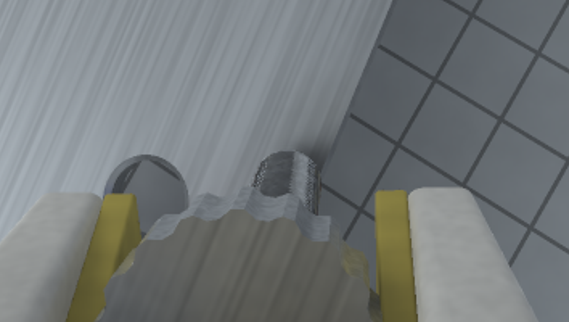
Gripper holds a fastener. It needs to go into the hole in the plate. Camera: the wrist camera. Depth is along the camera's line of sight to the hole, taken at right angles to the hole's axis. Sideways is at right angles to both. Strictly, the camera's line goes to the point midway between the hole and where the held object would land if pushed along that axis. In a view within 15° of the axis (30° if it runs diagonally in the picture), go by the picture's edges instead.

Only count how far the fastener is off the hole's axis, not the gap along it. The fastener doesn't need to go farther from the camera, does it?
Yes, it does.
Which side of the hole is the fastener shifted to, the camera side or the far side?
The camera side, 13.2 mm.
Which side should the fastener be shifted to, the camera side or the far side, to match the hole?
The far side, 13.2 mm.
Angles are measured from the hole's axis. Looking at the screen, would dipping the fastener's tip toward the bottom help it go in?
Yes
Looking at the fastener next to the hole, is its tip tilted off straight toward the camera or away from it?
Its tip is tilted off away from the camera.
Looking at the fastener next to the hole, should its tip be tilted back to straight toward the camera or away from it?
Its tip should be tilted back toward the camera.
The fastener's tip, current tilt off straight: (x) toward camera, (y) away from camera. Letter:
y
